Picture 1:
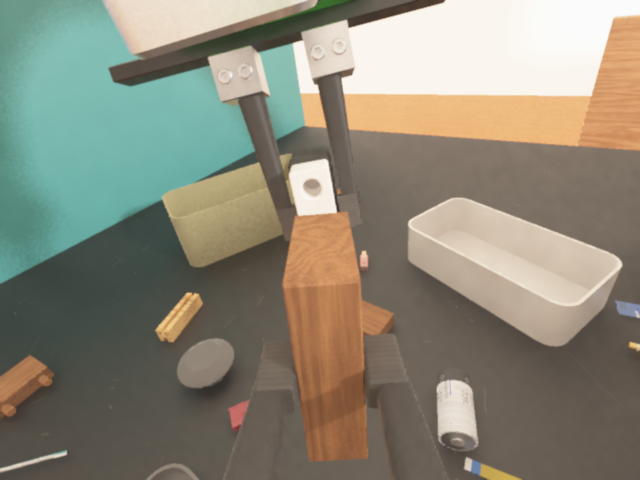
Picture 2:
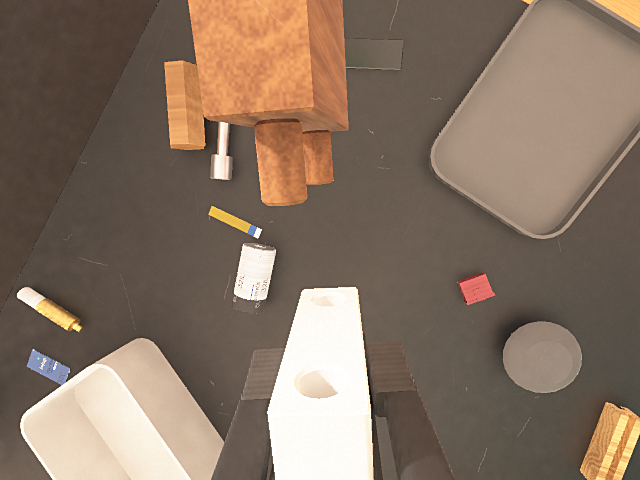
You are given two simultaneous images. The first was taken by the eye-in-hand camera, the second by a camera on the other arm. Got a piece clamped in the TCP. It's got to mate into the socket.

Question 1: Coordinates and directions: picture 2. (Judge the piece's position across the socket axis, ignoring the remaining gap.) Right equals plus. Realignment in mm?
1.9 mm
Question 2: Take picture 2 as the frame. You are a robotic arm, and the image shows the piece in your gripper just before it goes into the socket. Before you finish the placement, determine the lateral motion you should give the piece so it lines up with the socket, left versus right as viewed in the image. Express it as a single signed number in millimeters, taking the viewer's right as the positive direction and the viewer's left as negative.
+1.9 mm
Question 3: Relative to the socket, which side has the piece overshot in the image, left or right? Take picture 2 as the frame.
Left
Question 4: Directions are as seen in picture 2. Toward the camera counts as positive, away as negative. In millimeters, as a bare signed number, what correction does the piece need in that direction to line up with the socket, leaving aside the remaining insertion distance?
3.8
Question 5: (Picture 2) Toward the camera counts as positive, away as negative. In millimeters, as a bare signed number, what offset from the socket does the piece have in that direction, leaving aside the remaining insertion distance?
-3.8
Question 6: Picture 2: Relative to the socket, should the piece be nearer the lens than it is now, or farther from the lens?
Nearer
